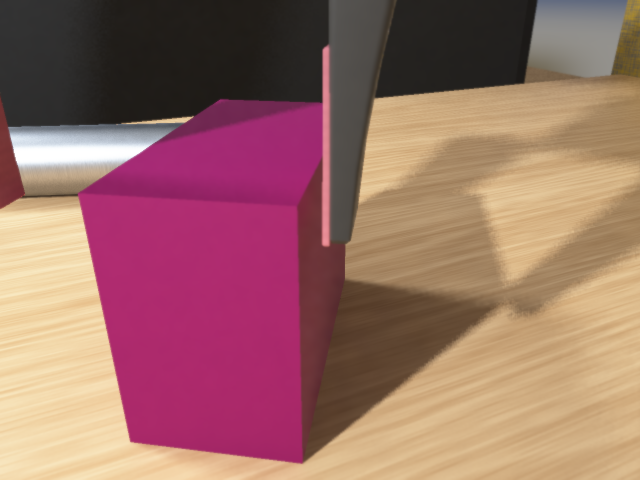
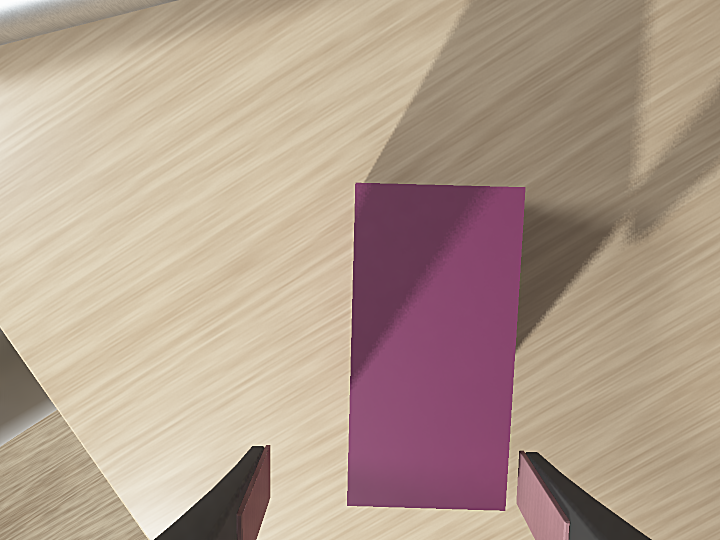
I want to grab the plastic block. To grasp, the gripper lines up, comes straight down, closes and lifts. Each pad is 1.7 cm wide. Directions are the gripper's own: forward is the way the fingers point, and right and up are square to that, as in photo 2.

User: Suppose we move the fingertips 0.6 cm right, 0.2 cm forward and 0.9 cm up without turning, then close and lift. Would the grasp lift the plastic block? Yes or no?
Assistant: Yes
